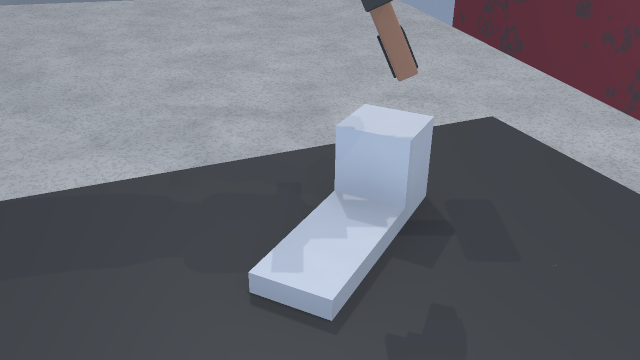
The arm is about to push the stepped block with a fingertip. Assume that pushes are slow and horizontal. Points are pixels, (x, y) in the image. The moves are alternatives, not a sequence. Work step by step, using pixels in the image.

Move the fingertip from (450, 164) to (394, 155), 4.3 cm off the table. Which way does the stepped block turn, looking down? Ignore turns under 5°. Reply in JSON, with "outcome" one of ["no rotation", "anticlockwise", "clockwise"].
Center of mass: (368, 188)
Looking along the push, its line passes 1.6 cm right of the center of mass.
Pushing on the right turns it counterclockwise.
Answer: {"outcome": "anticlockwise"}

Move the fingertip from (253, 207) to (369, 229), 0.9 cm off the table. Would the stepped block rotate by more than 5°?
Center of mass: (368, 188)
Looking along the push, its line passes 2.8 cm right of the center of mass.
Pushing on the right turns it counterclockwise.
Answer: Yes.

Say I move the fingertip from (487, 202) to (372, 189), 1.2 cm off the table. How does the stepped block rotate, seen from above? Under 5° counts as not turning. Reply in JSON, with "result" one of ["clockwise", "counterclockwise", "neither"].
Center of mass: (368, 188)
Looking along the push, its line passes 2.0 cm right of the center of mass.
Pushing on the right turns it counterclockwise.
Answer: {"result": "counterclockwise"}
